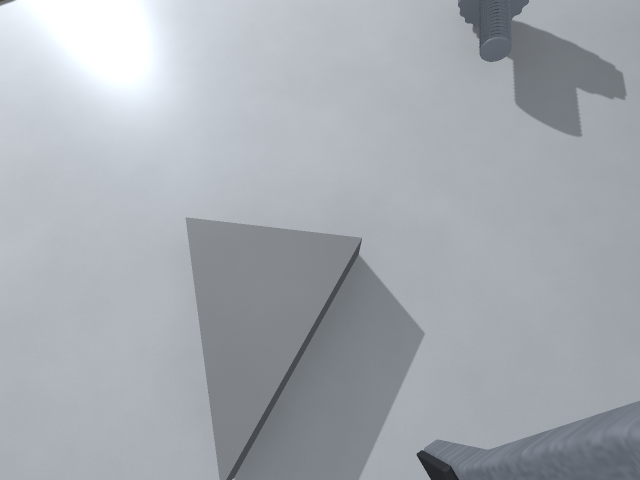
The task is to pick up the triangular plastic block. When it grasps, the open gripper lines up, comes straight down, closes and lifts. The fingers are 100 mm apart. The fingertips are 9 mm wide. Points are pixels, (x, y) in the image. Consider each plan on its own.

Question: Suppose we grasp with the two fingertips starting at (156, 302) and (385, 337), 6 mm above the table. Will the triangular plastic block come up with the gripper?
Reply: Yes.

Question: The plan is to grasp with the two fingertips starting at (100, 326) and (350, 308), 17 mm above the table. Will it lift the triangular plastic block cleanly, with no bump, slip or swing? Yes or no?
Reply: Yes

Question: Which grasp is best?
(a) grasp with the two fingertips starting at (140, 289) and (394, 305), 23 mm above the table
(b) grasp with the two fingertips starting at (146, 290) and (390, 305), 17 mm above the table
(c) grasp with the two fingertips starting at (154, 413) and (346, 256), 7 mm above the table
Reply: (b)

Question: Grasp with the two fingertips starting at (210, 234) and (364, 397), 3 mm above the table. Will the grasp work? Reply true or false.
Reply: false
